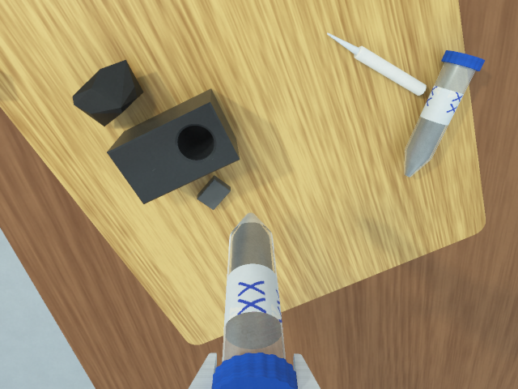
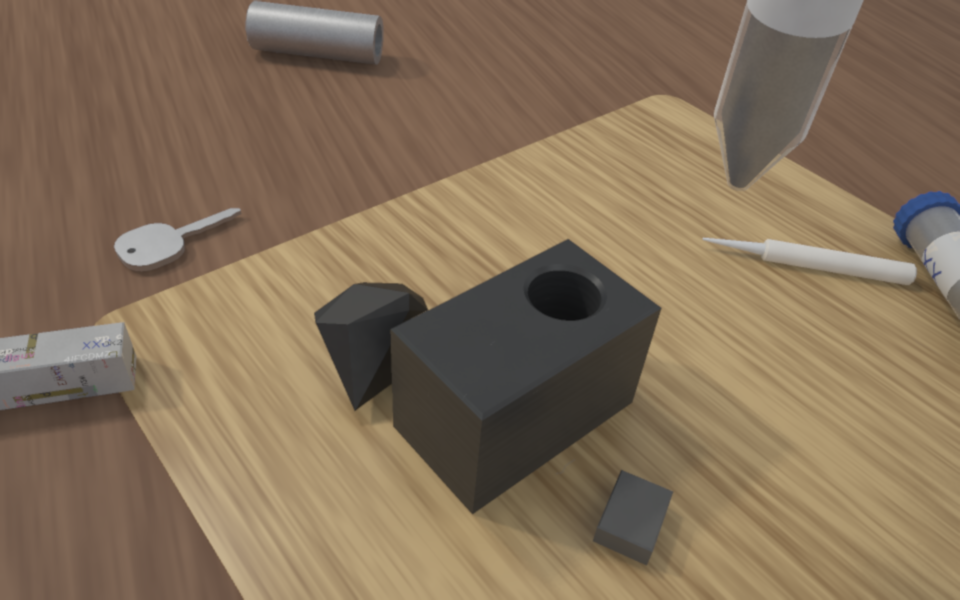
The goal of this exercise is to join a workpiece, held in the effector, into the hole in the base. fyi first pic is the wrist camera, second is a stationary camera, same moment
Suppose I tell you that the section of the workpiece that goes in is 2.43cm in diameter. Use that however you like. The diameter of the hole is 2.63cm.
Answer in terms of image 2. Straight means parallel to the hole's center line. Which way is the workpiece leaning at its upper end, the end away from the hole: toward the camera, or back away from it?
Toward the camera
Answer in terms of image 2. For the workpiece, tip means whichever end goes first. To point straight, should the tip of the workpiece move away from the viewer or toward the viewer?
toward
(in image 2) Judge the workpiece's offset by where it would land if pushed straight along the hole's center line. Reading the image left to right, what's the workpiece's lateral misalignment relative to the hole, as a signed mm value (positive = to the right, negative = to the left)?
+43.4 mm
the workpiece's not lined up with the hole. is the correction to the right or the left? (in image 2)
to the left
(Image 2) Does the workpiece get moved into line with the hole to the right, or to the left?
left
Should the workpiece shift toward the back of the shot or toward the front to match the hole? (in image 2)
Toward the back
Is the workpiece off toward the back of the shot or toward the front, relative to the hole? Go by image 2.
Toward the front
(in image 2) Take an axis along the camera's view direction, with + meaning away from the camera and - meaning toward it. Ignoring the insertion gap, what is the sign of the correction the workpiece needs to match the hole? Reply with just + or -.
+
